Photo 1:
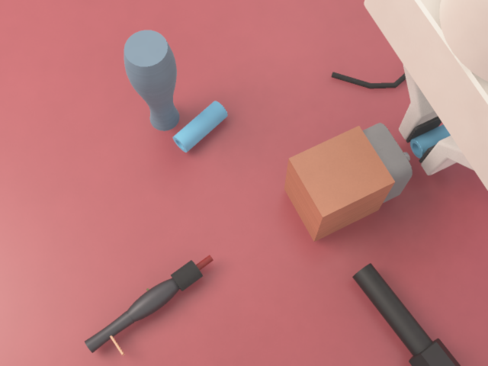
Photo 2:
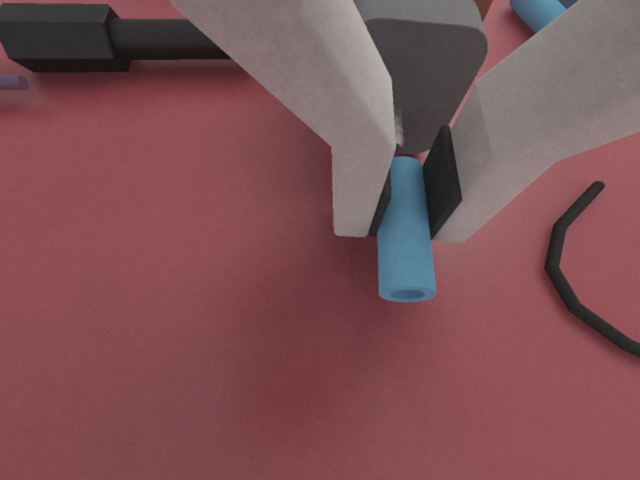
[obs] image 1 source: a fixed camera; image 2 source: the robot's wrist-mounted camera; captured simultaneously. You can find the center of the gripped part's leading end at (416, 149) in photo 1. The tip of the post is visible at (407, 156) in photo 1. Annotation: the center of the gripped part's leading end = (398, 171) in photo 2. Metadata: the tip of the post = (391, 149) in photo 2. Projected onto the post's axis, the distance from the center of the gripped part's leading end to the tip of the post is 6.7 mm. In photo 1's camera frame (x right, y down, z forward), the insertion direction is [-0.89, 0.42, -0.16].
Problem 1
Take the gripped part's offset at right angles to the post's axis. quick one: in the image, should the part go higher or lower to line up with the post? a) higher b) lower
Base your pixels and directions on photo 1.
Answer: b
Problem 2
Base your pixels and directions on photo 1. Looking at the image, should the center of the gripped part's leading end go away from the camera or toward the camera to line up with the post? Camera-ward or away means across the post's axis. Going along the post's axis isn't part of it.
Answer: toward
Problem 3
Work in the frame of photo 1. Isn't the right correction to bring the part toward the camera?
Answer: Yes
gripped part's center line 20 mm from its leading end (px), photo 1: (447, 134)
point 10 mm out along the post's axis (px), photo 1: (422, 148)
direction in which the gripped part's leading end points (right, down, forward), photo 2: [0.06, -0.90, 0.44]
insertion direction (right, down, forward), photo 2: [0.06, -0.90, 0.44]
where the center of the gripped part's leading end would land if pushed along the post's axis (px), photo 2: (397, 150)
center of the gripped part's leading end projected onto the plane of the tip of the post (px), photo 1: (405, 154)
